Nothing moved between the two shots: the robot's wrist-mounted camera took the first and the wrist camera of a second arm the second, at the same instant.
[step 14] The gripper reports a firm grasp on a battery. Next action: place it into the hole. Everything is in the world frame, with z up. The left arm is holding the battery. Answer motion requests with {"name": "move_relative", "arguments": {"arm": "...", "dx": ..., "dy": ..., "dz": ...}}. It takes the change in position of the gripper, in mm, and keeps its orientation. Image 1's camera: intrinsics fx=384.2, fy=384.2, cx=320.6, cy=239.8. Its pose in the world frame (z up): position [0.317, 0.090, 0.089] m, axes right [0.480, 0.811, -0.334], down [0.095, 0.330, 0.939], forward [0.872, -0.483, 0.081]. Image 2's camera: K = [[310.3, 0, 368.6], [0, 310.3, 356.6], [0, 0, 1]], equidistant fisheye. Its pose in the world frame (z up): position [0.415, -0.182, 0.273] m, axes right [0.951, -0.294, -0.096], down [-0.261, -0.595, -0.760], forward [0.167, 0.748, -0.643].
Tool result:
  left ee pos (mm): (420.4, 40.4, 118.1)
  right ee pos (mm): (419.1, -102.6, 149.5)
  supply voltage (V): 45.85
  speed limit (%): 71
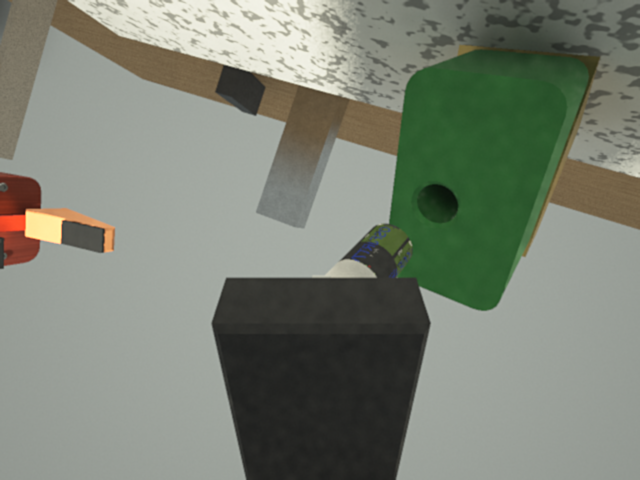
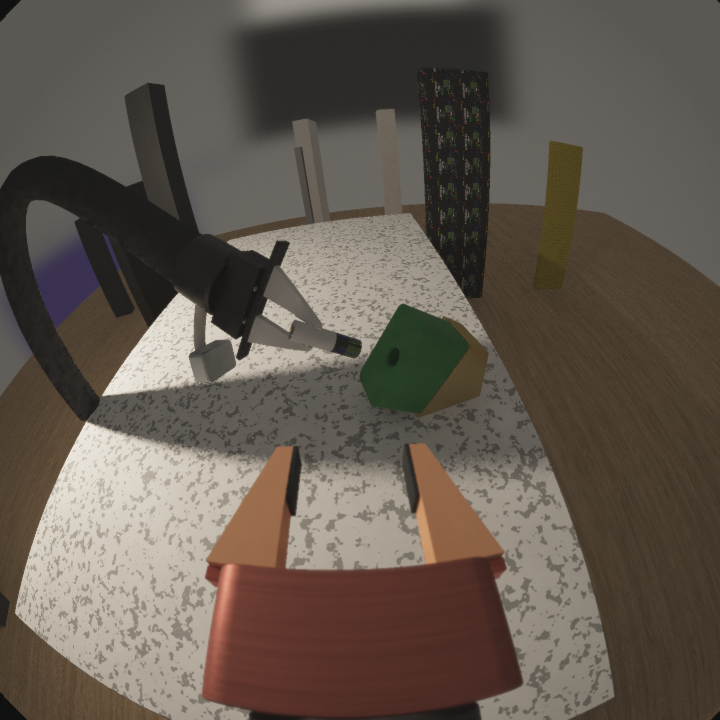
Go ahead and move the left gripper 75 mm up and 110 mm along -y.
{"name": "move_relative", "arguments": {"arm": "left", "dx": 0.0, "dy": -110.0, "dz": 75.0}}
